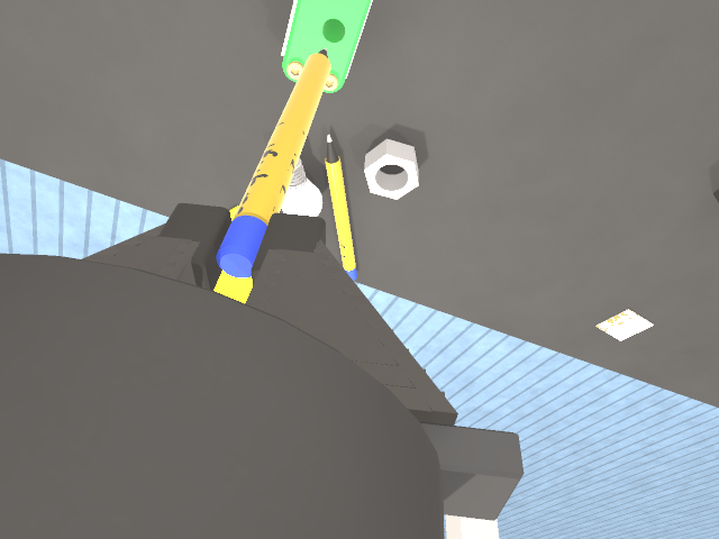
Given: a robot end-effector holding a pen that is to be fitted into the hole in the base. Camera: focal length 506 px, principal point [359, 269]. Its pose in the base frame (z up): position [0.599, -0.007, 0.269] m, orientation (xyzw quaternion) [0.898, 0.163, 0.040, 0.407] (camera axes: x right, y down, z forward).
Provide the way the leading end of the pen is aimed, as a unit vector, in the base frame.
[0.07, -0.08, -1.00]
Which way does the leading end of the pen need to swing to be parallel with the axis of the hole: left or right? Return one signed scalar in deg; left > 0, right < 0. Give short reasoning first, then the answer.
Leading end at [325, 49]
50 mm back along its center line: [297, 116]
If it were straight, that would be at [310, 119]
The difference has a component of 12.6 px left
At about 3.82 px/mm, that's 12.6 / 3.82 = 3.3 mm
Its back end leans asin(3.3 / 50) = 4° that way, so its leading end points right
=> 4
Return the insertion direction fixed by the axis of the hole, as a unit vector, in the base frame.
[0.00, -0.09, -1.00]
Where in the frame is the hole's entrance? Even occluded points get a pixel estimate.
[333, 30]
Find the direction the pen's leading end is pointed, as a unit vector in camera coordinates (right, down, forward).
[0.10, -0.68, 0.73]
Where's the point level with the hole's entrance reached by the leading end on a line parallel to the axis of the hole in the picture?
[329, 30]
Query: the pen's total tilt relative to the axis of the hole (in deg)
4
